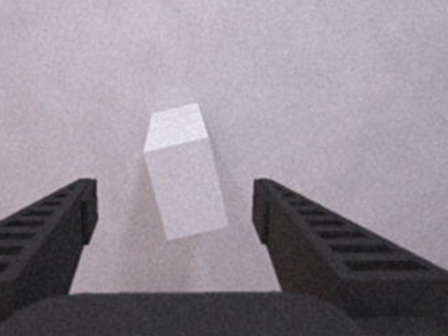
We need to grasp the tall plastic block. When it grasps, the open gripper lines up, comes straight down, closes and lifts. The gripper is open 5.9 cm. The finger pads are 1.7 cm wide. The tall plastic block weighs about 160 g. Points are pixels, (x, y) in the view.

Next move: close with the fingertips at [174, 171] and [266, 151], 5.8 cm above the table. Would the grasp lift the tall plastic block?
No.
